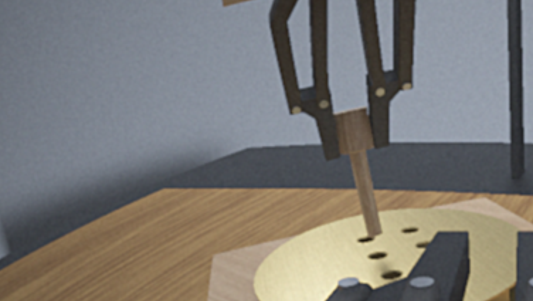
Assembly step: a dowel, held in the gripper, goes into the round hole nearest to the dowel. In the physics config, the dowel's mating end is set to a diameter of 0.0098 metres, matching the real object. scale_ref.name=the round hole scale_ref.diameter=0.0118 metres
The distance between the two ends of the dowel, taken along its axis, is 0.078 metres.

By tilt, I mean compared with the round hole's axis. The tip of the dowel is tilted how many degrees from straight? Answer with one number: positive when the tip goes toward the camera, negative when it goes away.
+4°

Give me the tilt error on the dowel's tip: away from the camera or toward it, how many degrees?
Toward the camera, 4°

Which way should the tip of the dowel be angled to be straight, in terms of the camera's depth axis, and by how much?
Away from the camera, 4°

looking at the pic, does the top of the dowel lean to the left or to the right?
left

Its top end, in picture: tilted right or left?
left

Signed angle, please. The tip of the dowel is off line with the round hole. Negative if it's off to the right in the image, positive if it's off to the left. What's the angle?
-5°
